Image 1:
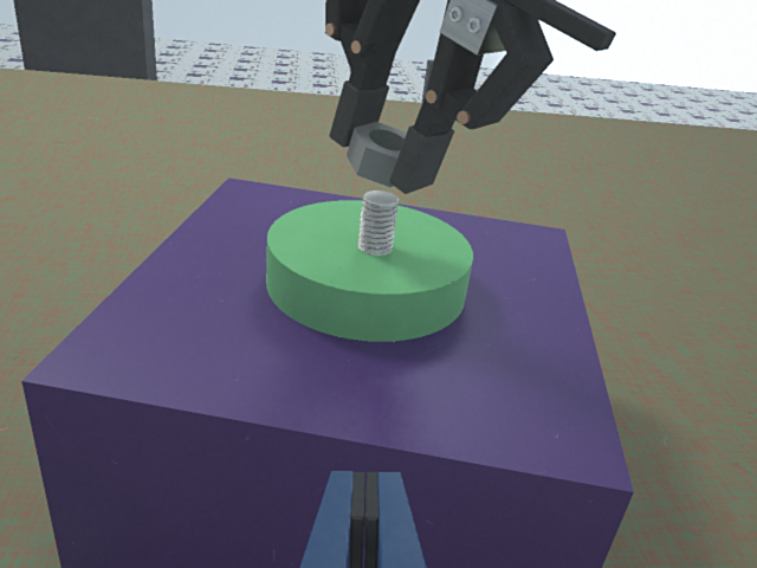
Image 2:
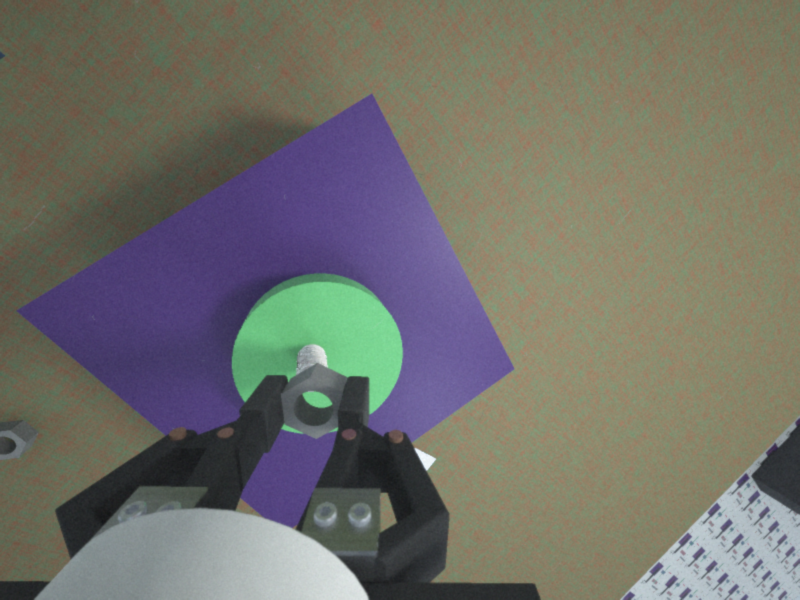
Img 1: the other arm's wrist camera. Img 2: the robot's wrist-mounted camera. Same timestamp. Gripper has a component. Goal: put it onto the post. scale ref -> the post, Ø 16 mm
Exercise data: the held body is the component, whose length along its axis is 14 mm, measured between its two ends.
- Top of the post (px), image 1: (380,197)
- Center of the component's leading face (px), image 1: (378,167)
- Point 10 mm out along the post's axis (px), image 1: (383,175)
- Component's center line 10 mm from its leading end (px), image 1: (385,147)
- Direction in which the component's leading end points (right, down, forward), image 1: [-0.29, 0.74, 0.61]
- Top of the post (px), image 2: (312,378)
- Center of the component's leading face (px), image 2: (320,391)
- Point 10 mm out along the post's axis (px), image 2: (312,389)
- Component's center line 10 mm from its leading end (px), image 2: (315,404)
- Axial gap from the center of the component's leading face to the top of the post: 12.1 mm
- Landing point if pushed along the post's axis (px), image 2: (319,378)
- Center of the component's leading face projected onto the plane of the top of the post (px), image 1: (376,194)
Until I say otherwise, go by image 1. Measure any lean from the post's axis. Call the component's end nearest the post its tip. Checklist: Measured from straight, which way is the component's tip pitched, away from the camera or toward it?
The tip is pitched 9° away from the camera.
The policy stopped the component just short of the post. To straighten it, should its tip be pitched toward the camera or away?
Its tip should be pitched toward the camera.
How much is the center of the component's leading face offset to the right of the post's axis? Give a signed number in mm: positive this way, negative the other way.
-2.2
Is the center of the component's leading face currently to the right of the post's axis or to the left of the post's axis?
Left
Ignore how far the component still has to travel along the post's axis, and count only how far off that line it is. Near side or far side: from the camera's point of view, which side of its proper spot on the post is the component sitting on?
Far side
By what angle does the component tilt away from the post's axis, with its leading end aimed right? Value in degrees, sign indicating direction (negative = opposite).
-11
